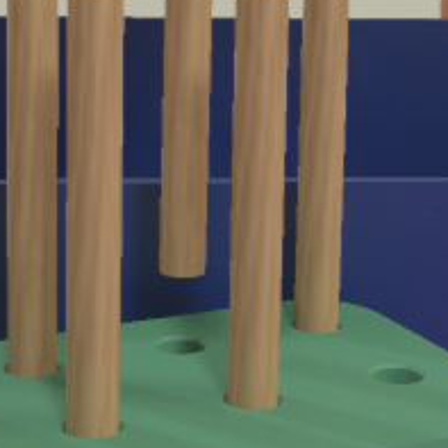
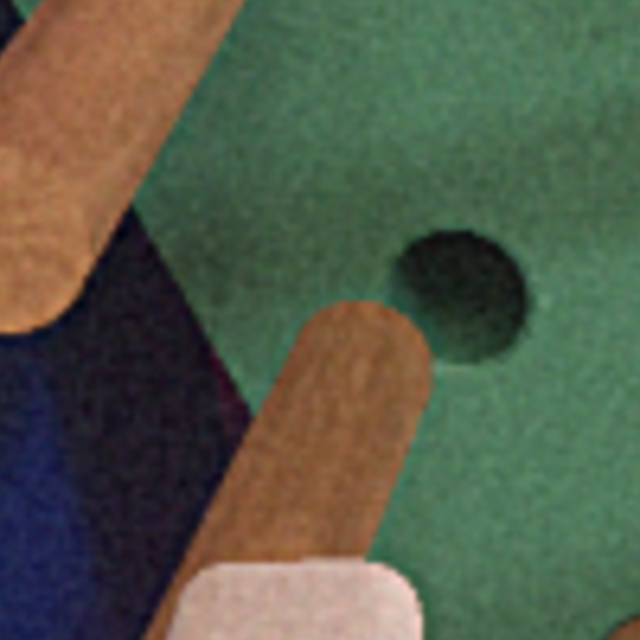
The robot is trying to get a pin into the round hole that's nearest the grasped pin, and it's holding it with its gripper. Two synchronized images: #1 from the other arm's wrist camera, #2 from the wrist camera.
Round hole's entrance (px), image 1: (180, 344)
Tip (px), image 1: (182, 271)
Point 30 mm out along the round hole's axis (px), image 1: (184, 107)
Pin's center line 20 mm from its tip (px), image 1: (186, 113)
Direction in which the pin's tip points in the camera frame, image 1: [-0.03, 0.99, 0.12]
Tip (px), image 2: (362, 368)
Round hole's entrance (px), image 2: (456, 300)
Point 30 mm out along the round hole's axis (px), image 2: (375, 575)
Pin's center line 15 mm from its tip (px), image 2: (301, 503)
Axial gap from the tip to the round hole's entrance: 8.5 mm
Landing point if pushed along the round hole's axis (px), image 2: (385, 300)
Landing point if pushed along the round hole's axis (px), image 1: (181, 336)

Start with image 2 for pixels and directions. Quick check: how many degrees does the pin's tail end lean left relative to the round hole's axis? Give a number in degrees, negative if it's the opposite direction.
+2

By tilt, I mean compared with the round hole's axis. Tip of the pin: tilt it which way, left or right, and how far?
2° to the left

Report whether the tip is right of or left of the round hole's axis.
Left

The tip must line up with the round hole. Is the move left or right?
Right

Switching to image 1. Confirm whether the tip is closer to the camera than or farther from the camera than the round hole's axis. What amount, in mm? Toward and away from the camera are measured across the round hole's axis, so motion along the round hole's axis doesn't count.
3.0 mm farther

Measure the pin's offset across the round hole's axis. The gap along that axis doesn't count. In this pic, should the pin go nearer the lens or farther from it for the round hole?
Nearer
